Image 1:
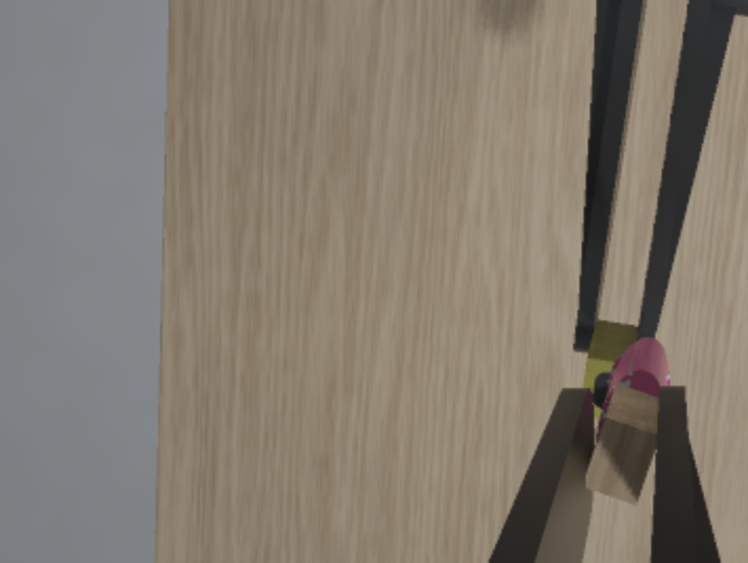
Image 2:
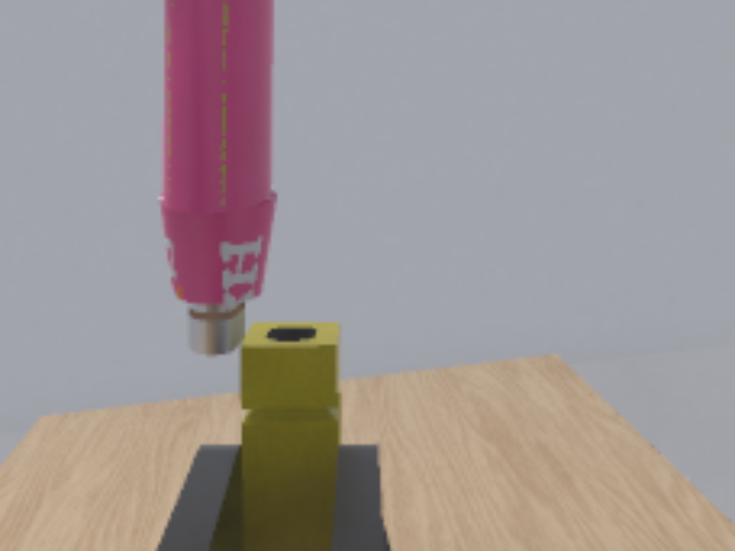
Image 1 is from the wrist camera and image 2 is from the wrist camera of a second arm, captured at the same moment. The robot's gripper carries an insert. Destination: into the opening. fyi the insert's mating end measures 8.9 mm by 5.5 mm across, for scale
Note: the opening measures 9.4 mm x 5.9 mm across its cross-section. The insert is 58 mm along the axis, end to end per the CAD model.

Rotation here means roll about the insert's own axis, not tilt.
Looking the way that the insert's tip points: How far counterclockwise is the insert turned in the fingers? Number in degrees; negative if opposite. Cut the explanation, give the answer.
-20

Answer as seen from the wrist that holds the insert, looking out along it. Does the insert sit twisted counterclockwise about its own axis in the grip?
No

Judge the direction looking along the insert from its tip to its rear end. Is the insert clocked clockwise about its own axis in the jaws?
No

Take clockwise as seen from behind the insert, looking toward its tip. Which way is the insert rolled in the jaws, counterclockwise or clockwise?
Clockwise

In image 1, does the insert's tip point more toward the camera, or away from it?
Away
